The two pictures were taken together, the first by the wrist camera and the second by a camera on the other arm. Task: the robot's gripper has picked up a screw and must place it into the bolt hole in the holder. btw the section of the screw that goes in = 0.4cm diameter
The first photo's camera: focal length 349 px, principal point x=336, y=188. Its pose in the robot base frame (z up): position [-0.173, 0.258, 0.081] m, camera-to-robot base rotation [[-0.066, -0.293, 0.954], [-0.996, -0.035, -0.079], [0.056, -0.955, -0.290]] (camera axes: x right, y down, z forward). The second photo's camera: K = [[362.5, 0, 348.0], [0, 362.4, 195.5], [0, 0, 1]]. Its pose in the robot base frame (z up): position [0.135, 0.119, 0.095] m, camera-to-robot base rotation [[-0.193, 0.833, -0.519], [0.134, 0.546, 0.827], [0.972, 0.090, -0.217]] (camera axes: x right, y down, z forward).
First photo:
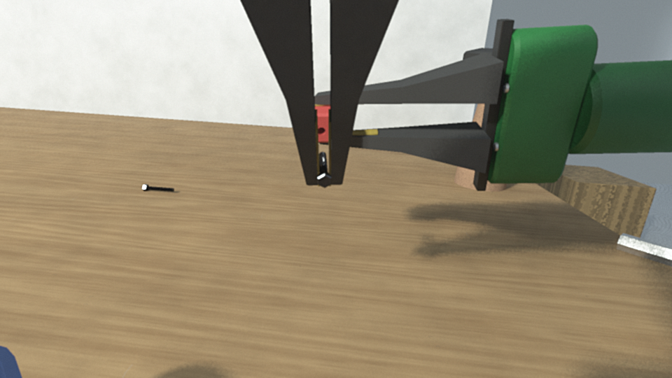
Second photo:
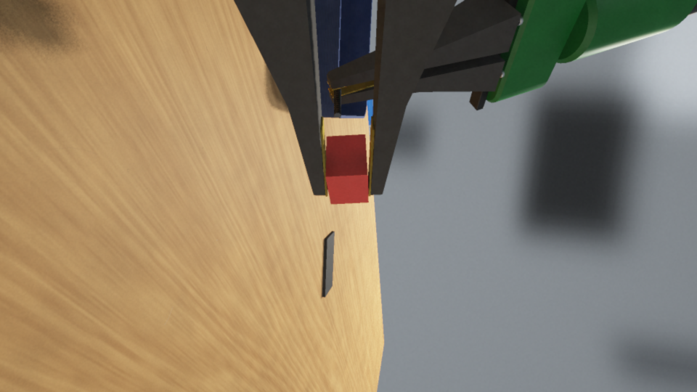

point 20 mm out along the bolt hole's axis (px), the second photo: x=344, y=122
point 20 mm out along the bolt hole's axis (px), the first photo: x=322, y=144
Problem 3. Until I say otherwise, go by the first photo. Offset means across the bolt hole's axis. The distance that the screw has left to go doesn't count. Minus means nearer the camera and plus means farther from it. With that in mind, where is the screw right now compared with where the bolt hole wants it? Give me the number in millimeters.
+4 mm
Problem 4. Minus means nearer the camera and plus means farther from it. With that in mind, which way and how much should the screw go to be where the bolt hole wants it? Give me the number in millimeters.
-4 mm
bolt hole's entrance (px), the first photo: x=321, y=131
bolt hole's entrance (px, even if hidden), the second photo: x=345, y=152
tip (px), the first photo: x=322, y=154
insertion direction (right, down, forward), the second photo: [0.02, 0.83, -0.55]
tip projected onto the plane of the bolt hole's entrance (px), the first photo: x=321, y=137
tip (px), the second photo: x=337, y=115
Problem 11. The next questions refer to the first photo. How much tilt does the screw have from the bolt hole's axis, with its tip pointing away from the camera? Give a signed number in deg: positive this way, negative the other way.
0
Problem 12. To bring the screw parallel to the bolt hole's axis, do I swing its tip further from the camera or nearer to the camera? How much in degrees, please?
0°
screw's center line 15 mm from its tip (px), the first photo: x=323, y=167
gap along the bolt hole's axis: 25 mm
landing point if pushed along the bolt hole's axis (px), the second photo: x=337, y=153
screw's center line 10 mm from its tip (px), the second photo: x=337, y=102
